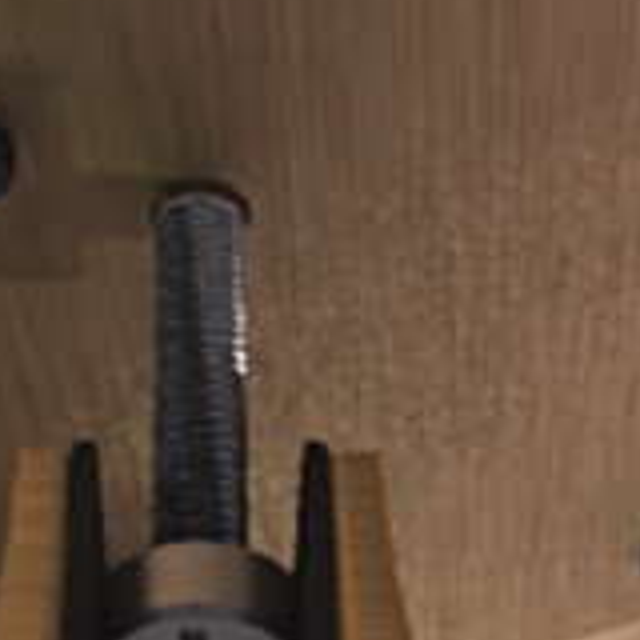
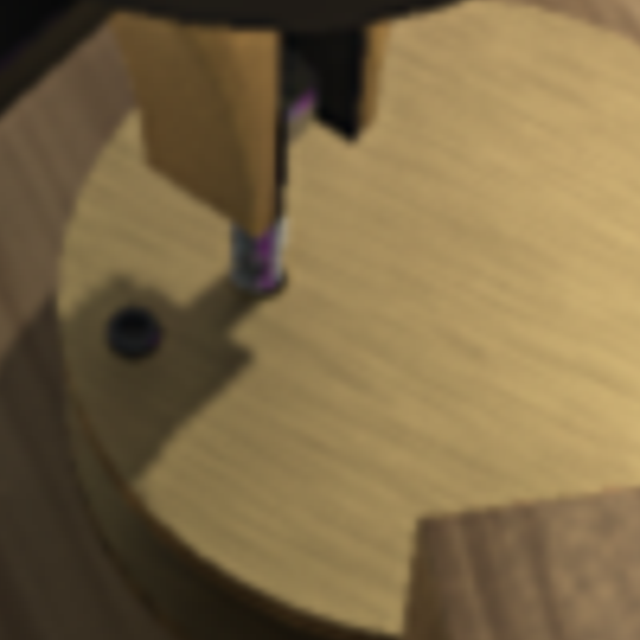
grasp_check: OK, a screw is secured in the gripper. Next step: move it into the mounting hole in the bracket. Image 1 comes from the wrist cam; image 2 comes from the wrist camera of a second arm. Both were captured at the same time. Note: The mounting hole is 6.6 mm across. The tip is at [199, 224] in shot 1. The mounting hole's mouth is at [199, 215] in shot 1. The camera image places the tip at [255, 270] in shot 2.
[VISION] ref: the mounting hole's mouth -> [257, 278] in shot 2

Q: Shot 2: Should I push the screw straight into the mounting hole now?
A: Yes. It's lined up and straight, so slide it straight in.
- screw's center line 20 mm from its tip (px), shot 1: [199, 476]
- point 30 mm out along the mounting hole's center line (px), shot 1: [199, 606]
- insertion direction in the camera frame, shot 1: [0.00, -0.86, 0.51]
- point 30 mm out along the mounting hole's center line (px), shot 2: [262, 106]
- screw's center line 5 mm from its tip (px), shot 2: [256, 244]
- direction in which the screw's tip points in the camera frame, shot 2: [0.00, 0.65, 0.76]
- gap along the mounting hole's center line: 0.11 cm
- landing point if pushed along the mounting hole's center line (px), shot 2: [255, 276]
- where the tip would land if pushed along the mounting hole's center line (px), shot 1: [199, 212]
